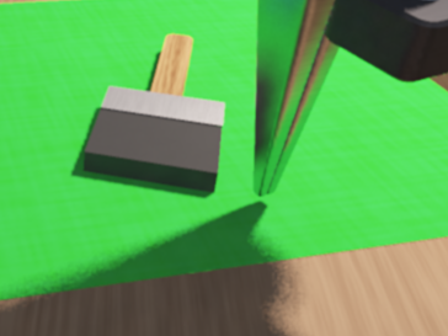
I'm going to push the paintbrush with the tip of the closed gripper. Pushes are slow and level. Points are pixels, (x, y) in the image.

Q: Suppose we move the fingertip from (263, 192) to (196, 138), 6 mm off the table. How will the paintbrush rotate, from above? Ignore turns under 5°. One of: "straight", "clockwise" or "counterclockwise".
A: clockwise
